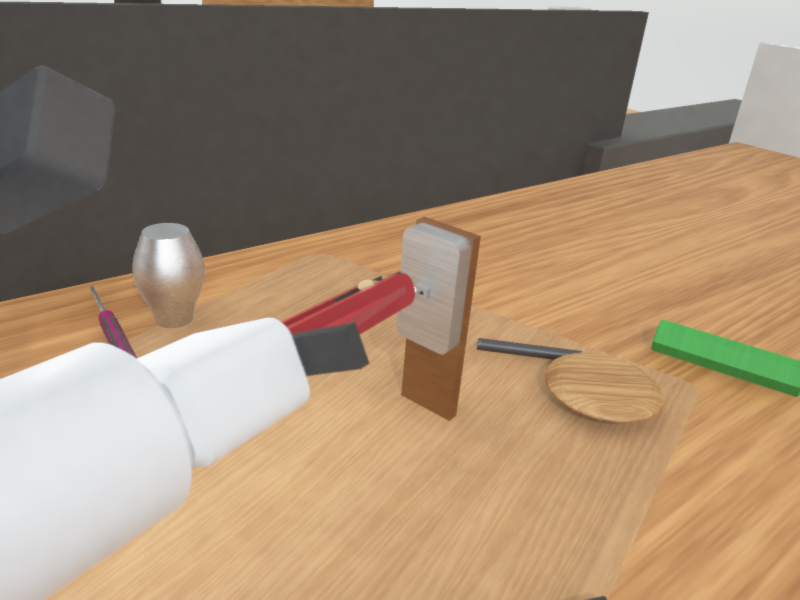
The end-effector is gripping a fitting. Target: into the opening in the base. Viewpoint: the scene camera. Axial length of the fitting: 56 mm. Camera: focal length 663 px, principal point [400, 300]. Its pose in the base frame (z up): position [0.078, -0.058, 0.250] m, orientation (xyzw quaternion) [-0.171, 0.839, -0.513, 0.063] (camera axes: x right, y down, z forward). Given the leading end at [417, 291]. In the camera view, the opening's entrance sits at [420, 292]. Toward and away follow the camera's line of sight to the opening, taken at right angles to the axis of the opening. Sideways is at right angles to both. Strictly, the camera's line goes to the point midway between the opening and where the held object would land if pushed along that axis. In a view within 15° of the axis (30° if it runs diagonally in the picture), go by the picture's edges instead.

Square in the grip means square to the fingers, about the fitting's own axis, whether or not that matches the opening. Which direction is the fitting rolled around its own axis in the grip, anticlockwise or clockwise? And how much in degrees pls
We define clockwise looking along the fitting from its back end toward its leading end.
Unclear from this view: probably between 36 degrees clockwise and 11 degrees anticlockwise. A closer look or another angle would help.
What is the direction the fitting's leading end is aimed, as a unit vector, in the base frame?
[-0.19, -0.89, -0.42]
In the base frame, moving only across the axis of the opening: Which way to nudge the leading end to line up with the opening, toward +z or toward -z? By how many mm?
0.4 mm -z
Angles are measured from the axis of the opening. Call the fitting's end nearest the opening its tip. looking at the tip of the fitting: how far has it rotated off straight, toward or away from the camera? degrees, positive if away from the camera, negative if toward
+21°
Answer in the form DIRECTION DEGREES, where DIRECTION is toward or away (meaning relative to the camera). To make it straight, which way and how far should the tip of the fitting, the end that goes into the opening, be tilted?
toward 21
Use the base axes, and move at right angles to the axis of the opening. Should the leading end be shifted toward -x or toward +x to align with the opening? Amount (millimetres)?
1.2 mm -x
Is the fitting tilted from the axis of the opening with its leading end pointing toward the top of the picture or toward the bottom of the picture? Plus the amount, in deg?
14 degrees down
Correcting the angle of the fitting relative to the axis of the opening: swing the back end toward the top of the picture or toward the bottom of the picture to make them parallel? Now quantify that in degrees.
14 degrees down
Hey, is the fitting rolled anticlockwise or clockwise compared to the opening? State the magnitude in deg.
Hard to tell from this view: probably between 2 degrees clockwise and 45 degrees anticlockwise. A closer look or another angle would help.
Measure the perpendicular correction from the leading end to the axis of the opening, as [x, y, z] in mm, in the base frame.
[-1.2, 0.4, -0.4]
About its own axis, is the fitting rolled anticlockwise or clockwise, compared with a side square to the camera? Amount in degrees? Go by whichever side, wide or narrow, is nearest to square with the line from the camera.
Unclear from this view: somewhere between 19 degrees clockwise and 27 degrees anticlockwise. I'd look again from closer, or from another side.
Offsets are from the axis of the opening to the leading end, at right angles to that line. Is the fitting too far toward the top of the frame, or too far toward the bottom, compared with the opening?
Too far toward the top
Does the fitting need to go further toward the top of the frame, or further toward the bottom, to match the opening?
Further toward the bottom
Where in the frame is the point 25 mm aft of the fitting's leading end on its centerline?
[396, 288]
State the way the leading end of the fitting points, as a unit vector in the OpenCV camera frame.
[0.46, 0.04, 0.89]
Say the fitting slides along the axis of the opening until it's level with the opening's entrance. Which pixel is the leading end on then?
[418, 291]
